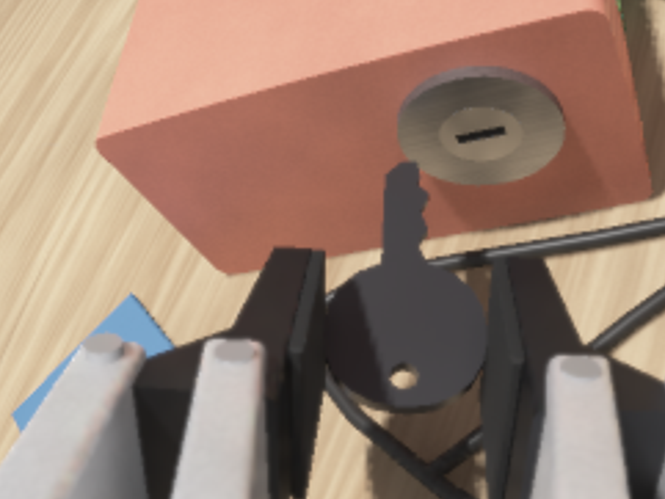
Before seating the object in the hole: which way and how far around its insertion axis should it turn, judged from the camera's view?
counterclockwise 22.3°

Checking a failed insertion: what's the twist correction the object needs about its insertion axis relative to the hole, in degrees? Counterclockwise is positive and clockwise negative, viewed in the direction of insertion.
22.3°

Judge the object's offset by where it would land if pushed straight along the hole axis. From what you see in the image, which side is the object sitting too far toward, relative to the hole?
The left

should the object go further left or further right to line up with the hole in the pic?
further right

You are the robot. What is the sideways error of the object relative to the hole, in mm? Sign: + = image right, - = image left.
-12 mm

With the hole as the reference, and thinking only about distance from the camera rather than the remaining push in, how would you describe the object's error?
Further from the camera than the target

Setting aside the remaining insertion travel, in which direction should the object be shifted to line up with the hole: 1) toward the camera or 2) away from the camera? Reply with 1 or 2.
1
